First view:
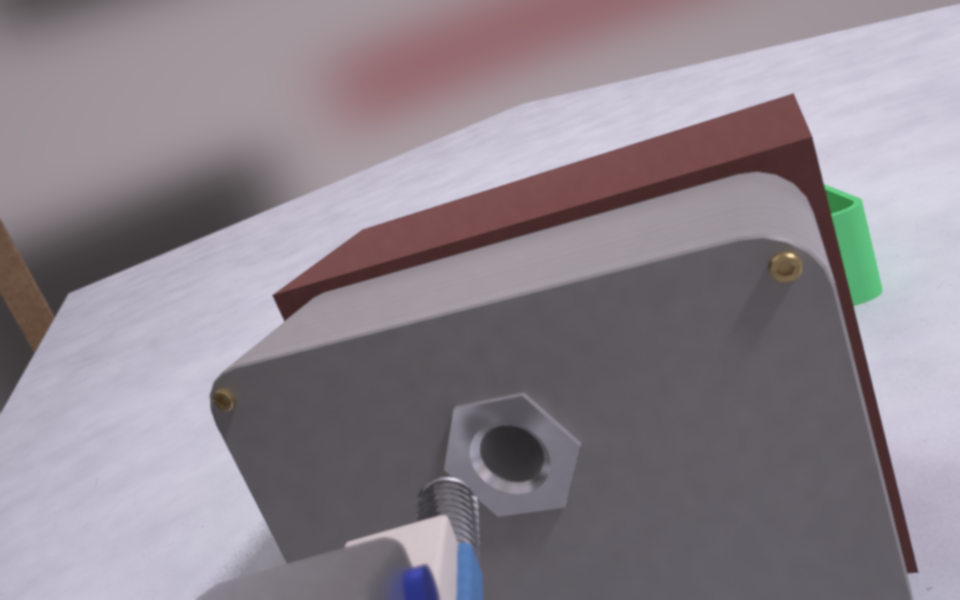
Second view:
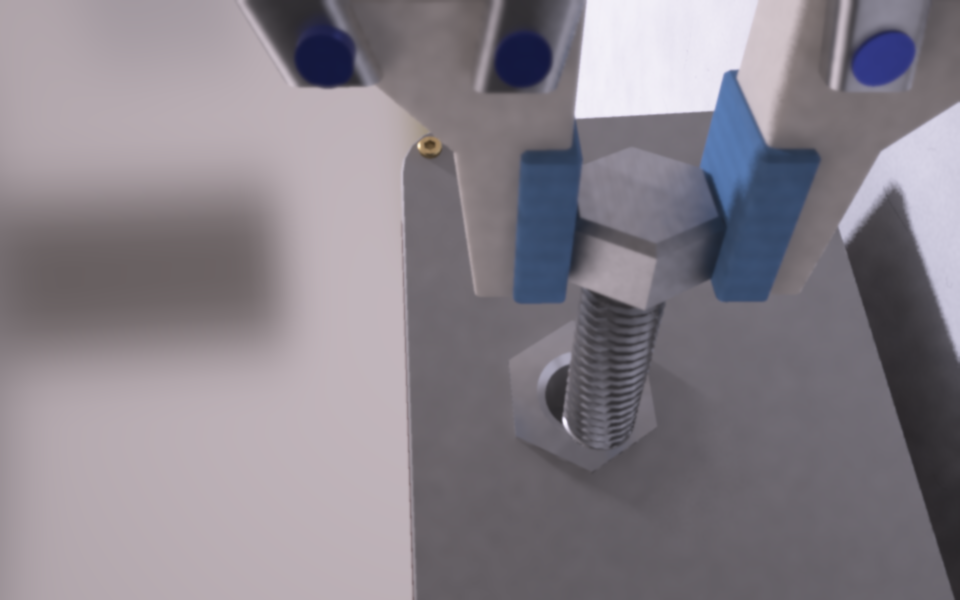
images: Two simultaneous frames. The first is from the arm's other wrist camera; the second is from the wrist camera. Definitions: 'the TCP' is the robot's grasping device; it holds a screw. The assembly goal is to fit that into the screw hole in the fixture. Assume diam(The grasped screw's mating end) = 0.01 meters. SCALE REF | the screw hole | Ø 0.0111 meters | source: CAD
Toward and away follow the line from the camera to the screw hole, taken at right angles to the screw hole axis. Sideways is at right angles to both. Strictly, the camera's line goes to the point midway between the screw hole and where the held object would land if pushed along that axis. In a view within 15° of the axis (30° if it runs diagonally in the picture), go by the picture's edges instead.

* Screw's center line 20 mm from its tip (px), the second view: (617, 324)
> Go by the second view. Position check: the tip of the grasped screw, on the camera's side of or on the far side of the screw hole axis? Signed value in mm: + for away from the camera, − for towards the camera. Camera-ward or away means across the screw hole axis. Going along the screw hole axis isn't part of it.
-7.2
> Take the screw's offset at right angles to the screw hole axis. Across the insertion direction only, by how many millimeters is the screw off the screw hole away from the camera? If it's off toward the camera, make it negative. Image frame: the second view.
-7.2 mm
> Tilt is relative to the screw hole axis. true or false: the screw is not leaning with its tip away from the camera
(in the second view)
true
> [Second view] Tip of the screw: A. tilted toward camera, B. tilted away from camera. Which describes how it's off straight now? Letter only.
A
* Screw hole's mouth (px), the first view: (509, 458)
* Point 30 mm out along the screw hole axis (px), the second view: (609, 306)
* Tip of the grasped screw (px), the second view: (597, 422)
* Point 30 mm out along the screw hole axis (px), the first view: (453, 583)
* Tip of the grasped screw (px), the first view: (447, 502)
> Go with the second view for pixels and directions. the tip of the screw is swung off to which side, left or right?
right
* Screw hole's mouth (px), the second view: (581, 392)
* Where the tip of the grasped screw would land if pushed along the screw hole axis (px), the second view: (588, 443)
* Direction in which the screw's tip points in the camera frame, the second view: [-0.01, 0.69, 0.72]
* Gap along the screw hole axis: 10.2 mm
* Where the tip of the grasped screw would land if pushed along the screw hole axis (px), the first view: (466, 466)
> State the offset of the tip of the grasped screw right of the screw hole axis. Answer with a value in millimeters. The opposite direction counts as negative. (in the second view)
3.6
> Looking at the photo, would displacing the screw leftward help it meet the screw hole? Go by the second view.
Yes
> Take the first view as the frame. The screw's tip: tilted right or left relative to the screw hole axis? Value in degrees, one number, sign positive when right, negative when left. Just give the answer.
-14
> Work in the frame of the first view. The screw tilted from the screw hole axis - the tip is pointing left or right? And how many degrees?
14 deg left
